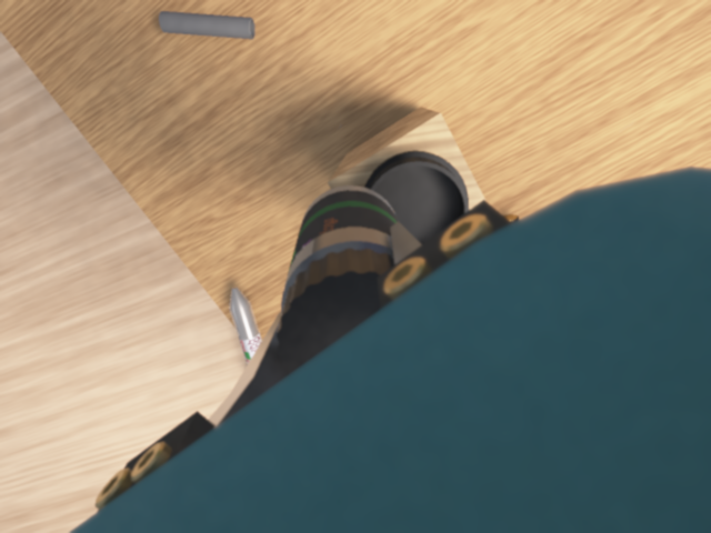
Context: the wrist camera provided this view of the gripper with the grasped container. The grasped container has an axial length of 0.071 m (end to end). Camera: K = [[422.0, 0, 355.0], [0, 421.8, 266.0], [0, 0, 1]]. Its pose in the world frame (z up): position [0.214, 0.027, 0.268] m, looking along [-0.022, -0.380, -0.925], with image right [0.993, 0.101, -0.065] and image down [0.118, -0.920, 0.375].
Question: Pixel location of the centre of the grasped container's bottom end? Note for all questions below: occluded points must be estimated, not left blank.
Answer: (349, 232)
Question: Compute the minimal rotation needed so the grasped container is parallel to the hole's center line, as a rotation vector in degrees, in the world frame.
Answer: [-1, -6, 0]
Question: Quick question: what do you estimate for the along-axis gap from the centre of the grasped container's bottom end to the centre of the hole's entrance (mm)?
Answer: 12.2 mm
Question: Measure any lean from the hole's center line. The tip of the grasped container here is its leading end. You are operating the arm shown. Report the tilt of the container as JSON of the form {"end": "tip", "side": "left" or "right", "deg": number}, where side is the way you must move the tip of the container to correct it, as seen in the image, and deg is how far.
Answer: {"end": "tip", "side": "right", "deg": 5.8}
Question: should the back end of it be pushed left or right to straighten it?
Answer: left
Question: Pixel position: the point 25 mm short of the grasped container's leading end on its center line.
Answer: (351, 259)
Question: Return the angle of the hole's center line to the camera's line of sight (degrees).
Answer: 15.6 degrees
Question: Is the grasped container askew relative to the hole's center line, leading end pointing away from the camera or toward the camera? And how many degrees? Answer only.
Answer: Toward, 1.4 degrees
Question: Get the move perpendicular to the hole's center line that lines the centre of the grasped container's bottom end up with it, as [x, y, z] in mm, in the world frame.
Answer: [23.7, 6.2, 0.0]
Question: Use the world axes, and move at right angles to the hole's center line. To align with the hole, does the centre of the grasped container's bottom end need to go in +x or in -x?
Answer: +x
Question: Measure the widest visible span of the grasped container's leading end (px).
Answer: 86 px
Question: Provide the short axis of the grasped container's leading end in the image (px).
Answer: 81 px
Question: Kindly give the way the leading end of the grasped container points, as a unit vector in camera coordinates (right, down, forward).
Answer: [-0.04, -0.40, 0.92]
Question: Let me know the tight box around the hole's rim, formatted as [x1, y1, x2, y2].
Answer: [368, 166, 464, 258]
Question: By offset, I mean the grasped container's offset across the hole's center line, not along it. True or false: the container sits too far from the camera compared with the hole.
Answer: True
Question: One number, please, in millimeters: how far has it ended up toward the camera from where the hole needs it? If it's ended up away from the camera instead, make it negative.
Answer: -3.4 mm
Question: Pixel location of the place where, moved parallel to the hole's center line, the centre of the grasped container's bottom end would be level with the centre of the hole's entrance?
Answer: (352, 223)
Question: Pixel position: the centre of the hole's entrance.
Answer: (416, 214)
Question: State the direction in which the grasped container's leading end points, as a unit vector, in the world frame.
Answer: [-0.10, 0.01, -0.99]
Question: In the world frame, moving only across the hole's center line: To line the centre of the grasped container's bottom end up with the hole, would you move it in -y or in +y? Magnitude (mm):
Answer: +y, 6.2 mm
